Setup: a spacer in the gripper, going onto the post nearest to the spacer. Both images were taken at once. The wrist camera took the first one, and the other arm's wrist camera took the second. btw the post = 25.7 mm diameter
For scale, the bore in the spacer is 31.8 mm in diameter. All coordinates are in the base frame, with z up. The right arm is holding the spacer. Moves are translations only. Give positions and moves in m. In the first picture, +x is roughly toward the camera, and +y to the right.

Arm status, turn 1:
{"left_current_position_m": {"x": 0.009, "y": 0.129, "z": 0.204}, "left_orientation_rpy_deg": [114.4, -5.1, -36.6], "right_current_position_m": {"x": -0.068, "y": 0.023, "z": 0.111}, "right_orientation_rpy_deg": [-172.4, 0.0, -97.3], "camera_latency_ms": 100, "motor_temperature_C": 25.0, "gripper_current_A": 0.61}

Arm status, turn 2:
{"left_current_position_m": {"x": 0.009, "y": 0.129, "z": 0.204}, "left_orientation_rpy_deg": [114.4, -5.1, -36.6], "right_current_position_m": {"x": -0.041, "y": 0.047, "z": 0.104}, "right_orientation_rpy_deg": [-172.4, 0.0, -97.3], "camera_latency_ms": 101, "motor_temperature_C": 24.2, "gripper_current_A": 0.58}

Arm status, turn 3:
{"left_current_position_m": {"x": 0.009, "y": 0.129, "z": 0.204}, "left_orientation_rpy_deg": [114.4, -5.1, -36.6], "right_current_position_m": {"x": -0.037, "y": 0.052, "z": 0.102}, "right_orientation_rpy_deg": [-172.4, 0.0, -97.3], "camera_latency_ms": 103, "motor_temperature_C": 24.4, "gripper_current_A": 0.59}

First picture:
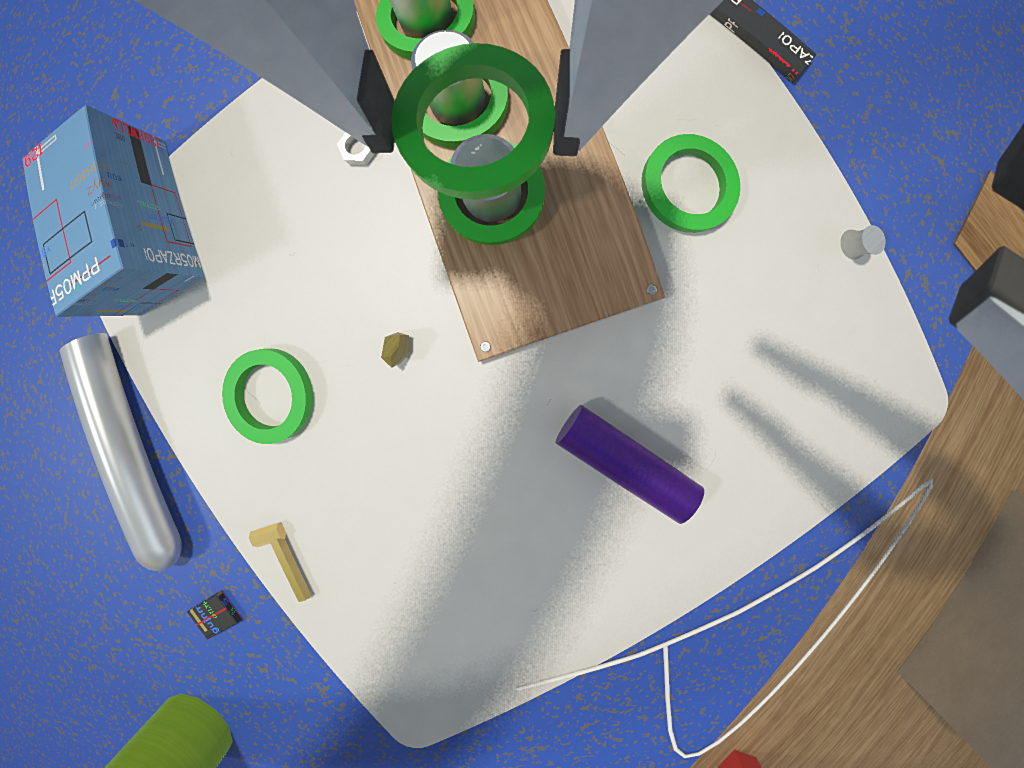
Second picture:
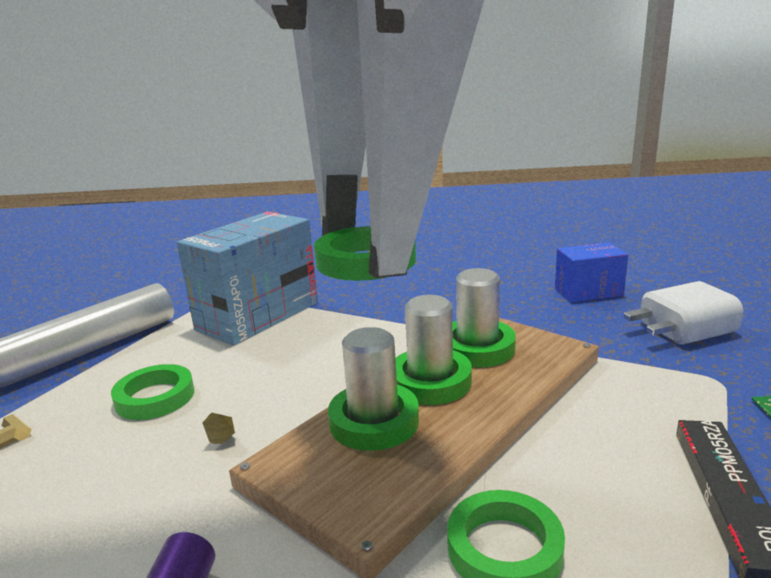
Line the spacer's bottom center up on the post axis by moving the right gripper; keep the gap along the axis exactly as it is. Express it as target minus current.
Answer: {"x": 0.002, "y": 0.000, "z": 0.000}

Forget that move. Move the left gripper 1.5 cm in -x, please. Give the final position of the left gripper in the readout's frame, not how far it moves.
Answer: {"x": -0.006, "y": 0.129, "z": 0.204}
